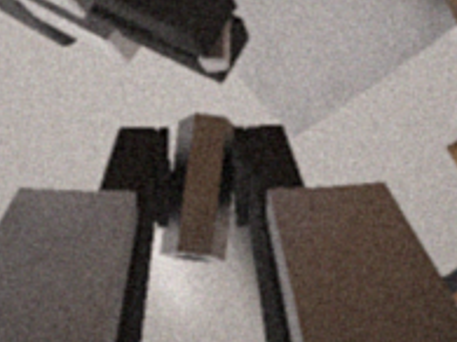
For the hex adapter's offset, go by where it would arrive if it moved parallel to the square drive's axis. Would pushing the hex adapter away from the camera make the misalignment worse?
No
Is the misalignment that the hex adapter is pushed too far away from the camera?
No
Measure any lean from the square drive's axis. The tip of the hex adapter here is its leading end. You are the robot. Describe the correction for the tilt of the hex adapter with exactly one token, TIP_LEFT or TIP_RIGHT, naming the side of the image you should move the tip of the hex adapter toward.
TIP_LEFT
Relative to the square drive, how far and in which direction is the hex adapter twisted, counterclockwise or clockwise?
It's twisted 12° counterclockwise.
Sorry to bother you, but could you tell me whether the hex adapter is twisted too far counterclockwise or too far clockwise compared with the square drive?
Counterclockwise
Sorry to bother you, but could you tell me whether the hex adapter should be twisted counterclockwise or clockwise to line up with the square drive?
Clockwise
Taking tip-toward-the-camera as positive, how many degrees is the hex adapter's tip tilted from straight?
-4 degrees
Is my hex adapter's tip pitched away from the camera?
Yes.
